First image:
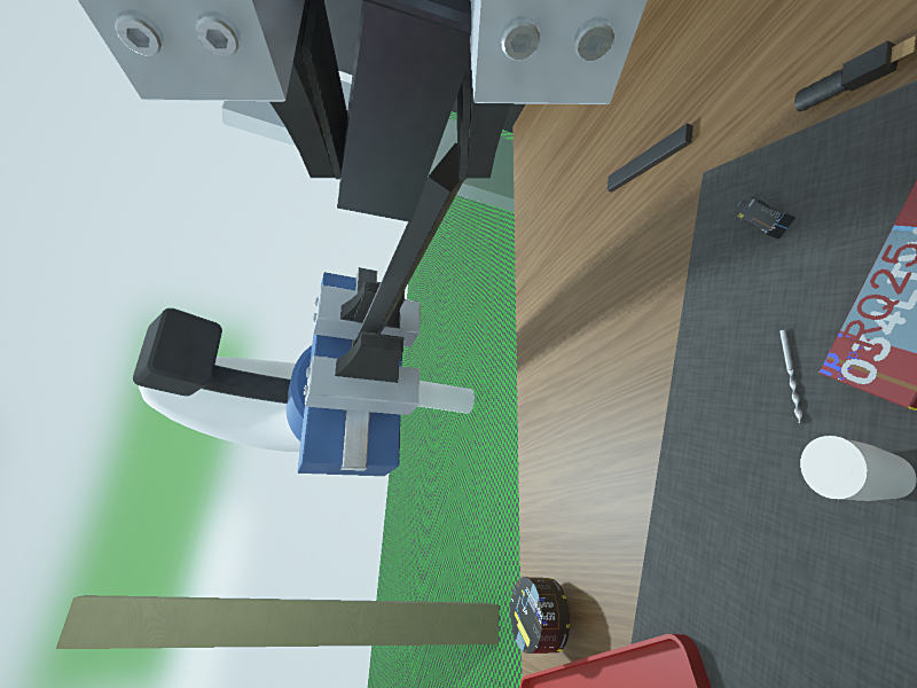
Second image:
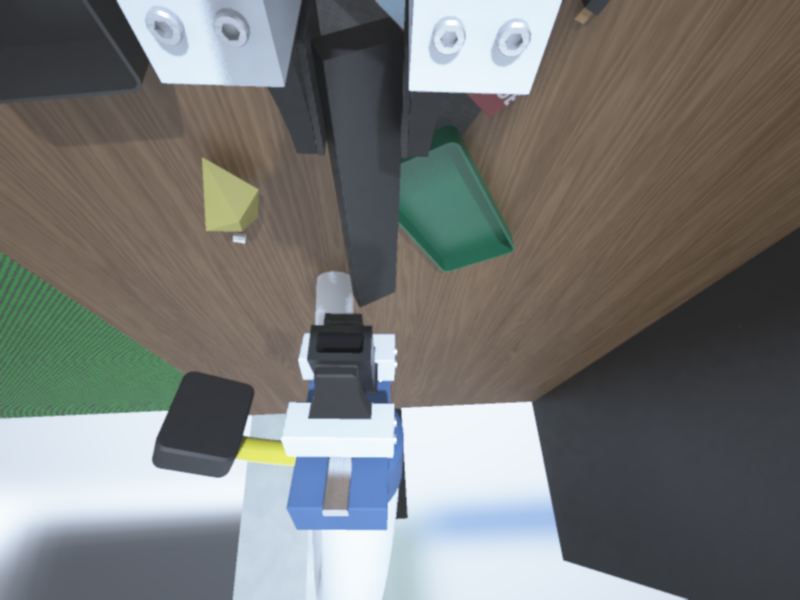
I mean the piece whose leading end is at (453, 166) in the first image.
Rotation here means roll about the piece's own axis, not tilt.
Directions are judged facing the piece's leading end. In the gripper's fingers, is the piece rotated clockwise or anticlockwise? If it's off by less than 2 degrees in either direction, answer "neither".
clockwise

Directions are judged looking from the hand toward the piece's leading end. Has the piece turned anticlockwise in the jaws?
yes

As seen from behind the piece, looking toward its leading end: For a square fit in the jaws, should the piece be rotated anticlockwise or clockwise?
clockwise
